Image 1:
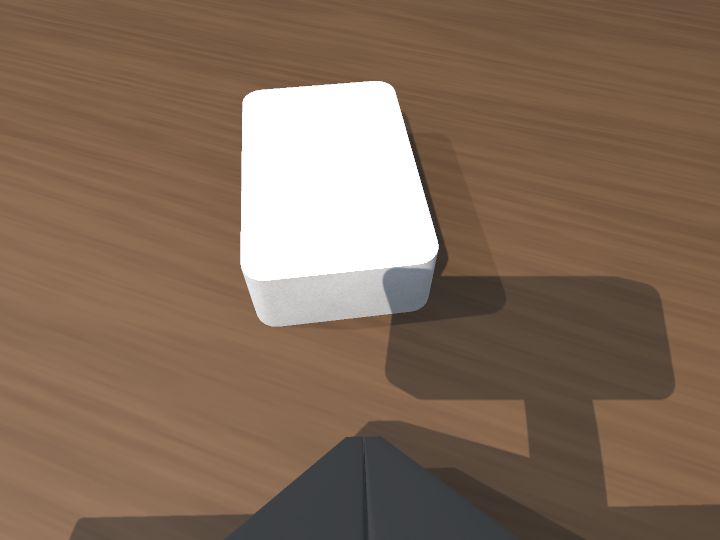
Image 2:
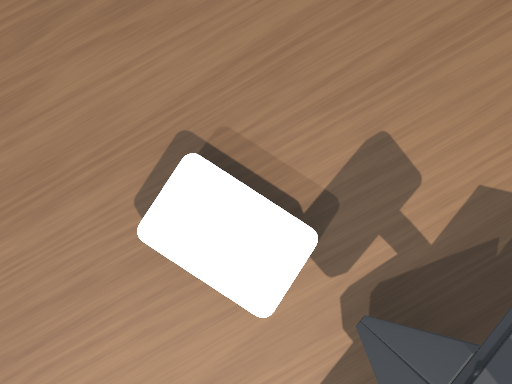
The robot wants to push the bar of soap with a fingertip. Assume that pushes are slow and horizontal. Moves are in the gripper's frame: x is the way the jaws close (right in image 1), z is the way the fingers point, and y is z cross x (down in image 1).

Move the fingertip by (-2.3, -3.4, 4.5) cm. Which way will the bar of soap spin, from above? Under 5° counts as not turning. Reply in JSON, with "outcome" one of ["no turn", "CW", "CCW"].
{"outcome": "CW"}
